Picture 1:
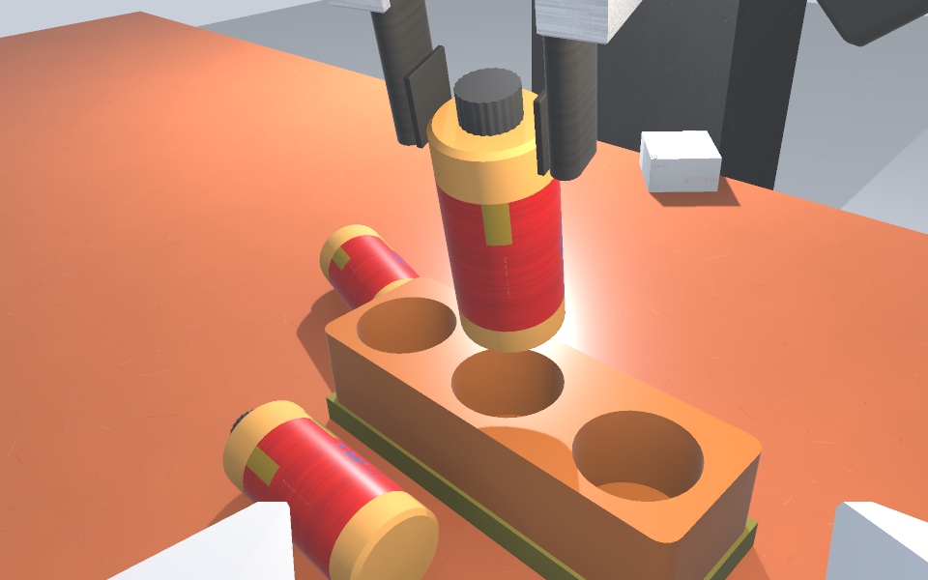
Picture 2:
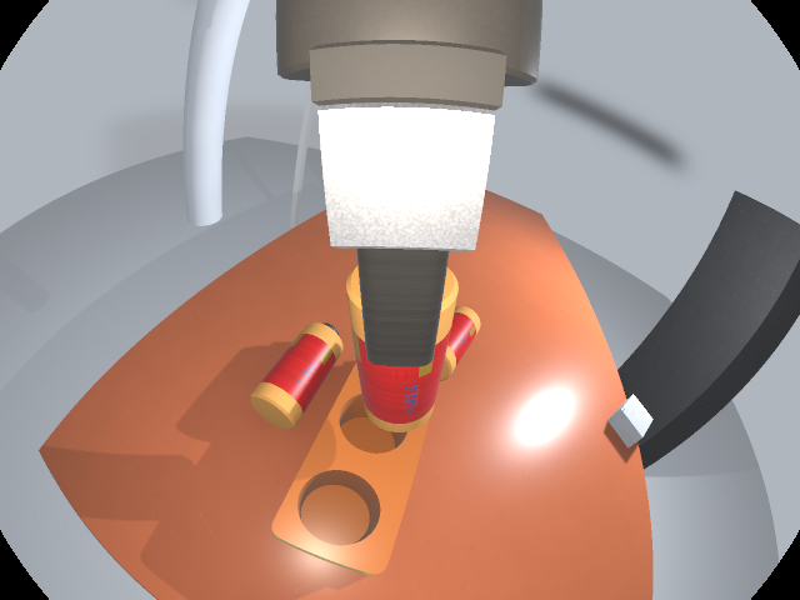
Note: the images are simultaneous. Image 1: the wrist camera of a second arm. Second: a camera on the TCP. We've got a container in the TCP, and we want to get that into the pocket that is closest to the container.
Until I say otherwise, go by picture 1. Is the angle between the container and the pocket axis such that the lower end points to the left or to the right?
Right

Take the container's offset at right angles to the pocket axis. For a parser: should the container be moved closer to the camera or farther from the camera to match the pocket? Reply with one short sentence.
It should be moved closer to the camera.

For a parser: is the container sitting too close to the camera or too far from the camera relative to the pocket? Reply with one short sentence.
It is too far from the camera.

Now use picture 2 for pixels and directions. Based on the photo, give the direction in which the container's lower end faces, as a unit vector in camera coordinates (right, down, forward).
[-0.02, 0.76, 0.65]

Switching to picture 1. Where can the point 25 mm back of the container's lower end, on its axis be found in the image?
(507, 271)

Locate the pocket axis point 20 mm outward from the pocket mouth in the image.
(506, 341)

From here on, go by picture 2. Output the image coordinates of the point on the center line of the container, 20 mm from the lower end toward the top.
(399, 385)

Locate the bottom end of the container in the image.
(398, 402)

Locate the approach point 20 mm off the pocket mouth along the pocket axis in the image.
(380, 407)

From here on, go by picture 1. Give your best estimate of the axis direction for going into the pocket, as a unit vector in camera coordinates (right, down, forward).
[0.05, 0.85, 0.52]

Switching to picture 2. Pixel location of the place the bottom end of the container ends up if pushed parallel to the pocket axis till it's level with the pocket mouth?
(389, 420)

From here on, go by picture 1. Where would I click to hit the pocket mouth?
(507, 380)

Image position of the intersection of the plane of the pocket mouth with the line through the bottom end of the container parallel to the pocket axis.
(513, 364)

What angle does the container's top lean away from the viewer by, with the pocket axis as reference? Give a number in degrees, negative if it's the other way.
-13

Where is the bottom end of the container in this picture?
(512, 315)

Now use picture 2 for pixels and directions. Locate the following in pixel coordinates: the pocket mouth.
(374, 421)
